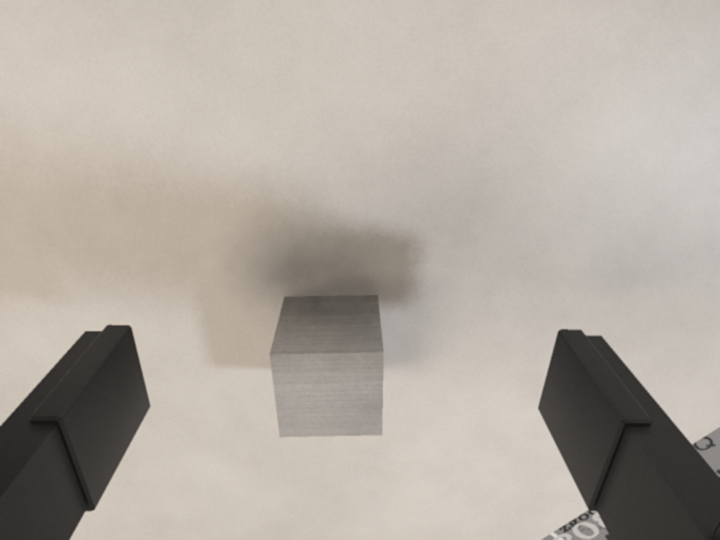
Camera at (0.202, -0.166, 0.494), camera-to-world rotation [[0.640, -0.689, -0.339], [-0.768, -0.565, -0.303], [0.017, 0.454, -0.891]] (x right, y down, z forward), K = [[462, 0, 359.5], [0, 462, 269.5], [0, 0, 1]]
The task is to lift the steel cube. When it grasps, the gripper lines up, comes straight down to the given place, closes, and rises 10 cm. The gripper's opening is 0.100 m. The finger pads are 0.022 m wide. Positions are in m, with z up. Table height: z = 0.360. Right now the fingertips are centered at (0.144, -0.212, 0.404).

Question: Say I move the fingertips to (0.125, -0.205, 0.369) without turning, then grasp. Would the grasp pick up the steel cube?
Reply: Yes
